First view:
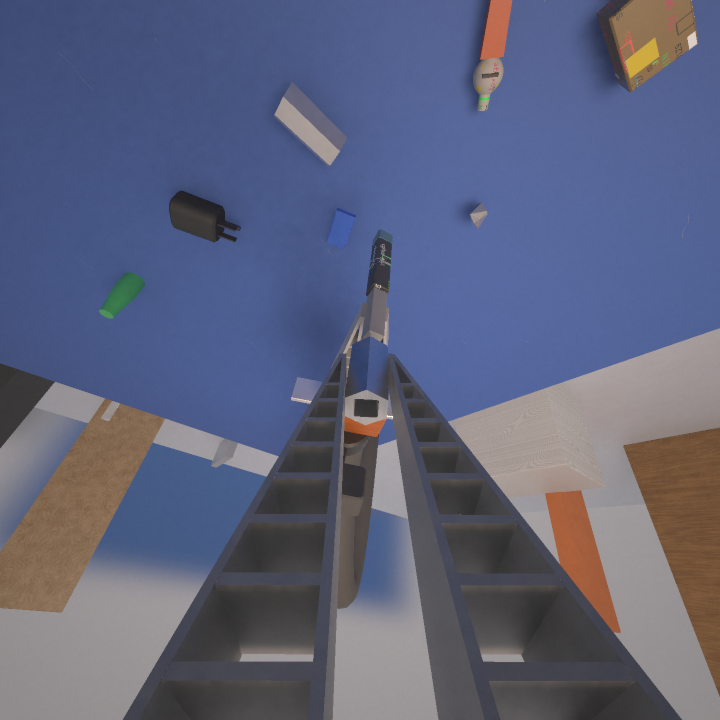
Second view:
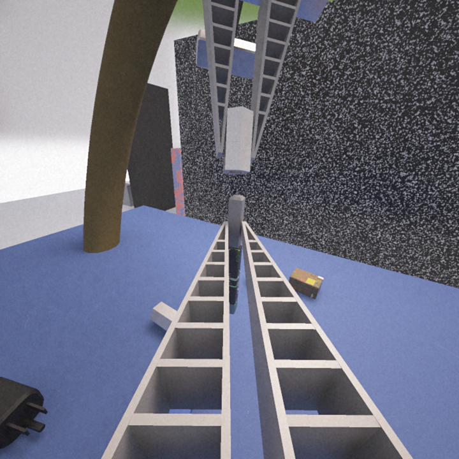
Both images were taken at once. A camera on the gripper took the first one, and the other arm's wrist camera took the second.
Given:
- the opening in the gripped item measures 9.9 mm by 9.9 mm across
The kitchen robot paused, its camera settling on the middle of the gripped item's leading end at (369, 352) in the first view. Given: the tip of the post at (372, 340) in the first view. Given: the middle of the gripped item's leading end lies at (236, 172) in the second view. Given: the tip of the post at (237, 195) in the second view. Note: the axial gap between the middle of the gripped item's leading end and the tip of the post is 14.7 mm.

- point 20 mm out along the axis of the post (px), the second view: (239, 165)
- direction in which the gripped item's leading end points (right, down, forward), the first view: [0.08, -0.61, 0.79]
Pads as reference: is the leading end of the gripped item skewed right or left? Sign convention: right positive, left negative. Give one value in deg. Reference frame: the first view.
+4
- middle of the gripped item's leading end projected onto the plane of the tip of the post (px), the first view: (371, 331)
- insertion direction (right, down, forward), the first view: [0.11, -0.79, 0.61]
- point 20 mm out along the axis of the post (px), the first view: (369, 370)
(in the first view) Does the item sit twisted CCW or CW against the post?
It sits twisted 27° CCW.
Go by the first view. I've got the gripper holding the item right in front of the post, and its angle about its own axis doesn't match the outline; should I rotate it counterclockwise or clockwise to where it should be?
Rotate it 27° clockwise.
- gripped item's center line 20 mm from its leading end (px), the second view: (237, 142)
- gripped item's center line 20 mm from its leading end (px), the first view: (367, 378)
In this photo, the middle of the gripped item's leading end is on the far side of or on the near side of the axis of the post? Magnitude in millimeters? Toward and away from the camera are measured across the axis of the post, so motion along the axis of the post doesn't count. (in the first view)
near side, 7.3 mm
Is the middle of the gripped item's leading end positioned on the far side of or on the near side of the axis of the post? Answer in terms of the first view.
near side
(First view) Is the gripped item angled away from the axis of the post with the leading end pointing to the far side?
yes
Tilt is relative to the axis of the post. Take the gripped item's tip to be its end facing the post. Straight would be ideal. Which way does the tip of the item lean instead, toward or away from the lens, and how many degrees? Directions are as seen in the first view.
Away from the lens, 15°
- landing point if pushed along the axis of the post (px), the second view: (234, 193)
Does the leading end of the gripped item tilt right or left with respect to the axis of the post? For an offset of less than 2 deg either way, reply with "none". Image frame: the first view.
none
